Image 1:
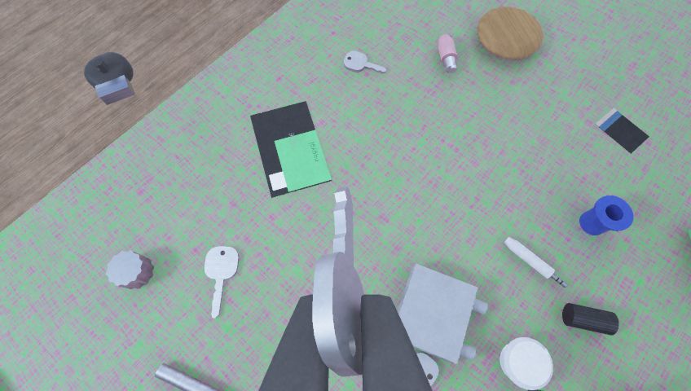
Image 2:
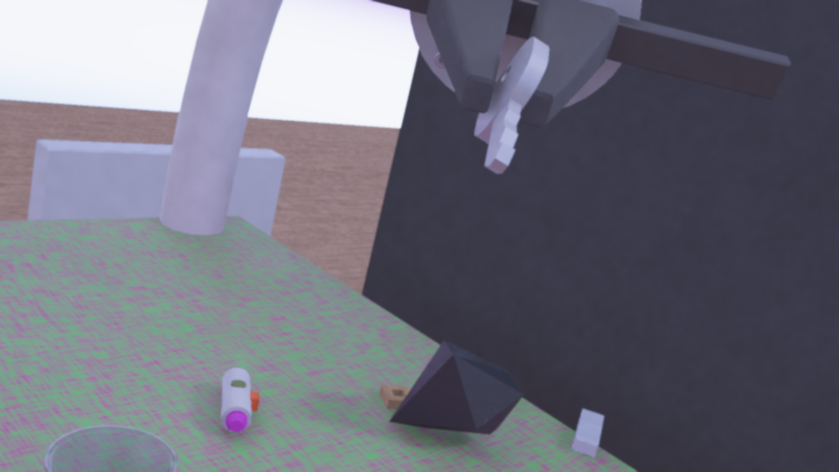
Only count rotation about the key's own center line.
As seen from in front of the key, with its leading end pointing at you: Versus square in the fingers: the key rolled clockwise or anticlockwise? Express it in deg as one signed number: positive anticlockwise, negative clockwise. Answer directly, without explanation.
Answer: -19
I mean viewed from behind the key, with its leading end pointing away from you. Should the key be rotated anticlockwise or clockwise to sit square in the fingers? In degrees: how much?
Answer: clockwise, 19°
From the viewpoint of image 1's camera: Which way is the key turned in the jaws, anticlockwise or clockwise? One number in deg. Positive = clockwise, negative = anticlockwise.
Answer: -19
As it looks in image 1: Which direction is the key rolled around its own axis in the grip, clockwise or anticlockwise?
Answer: anticlockwise
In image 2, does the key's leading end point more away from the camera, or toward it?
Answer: toward
